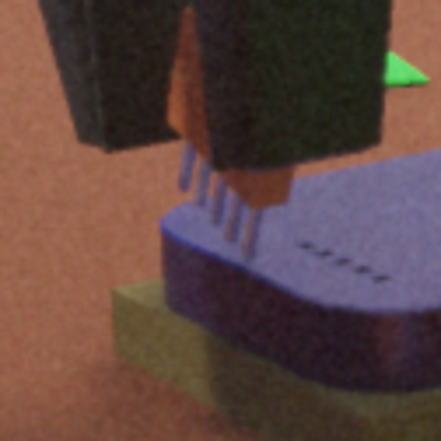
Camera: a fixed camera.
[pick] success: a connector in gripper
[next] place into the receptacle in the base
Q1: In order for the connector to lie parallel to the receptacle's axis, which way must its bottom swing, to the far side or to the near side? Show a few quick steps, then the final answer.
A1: If it were straight, the connector would be seen about 72° from end-on
It's seen about 57° from end-on
Its top leans 72 - 57 = 15° to the near side, so its bottom points to the far side
Final answer: Near side
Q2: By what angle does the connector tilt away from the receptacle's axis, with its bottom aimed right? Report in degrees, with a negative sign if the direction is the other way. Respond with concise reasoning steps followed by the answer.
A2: Bottom at (214, 222)
10 mm back along its center line: (228, 146)
If it were straight, that would be at (211, 135)
The difference has a component of 17.3 px right
At about 9.35 px/mm, that's 17.3 / 9.35 = 1.9 mm
Its top leans asin(1.9 / 10) = 11° that way, so its bottom points left
Final answer: -11
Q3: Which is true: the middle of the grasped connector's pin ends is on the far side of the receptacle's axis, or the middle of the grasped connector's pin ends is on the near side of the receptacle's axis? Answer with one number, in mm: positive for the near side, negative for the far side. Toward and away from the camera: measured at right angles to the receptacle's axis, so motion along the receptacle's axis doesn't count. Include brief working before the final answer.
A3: Bottom at (214, 222), receptacle at (341, 261)
Gap along the axis ≈ 2.6 mm
Pushed straight in, it lands at (215, 245)
Its miss has a component of 18.8 px to the far side
Scale that way ≈ 2.88 px/mm
Offset = 18.8 / 2.88 = 6.5 mm
Final answer: -6.5
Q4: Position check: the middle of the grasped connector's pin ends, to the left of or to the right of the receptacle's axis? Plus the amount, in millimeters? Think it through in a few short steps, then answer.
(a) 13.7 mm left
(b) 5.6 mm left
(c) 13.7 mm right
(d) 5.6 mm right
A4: Bottom at (214, 222), receptacle at (341, 261)
Gap along the axis ≈ 2.6 mm
Pushed straight in, it lands at (215, 245)
Its miss has a component of 125.9 px left
Scale that way ≈ 9.21 px/mm
Offset = 125.9 / 9.21 = 13.7 mm
Final answer: a
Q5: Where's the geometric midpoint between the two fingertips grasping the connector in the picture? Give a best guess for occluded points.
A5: (225, 149)
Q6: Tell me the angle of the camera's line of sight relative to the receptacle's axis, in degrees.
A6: 71
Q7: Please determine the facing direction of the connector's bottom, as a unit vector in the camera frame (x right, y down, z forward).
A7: [-0.24, 0.82, 0.53]
